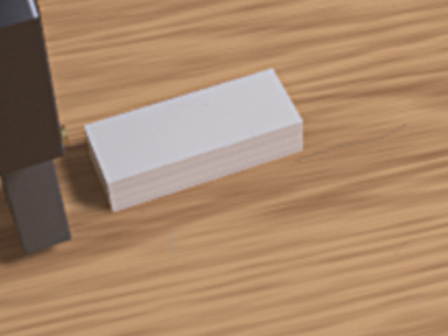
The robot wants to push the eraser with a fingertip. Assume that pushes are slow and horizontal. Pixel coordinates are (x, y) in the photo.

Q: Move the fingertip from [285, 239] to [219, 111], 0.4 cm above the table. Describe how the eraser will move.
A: It slides, and turns counterclockwise by about 50° (seen from above).
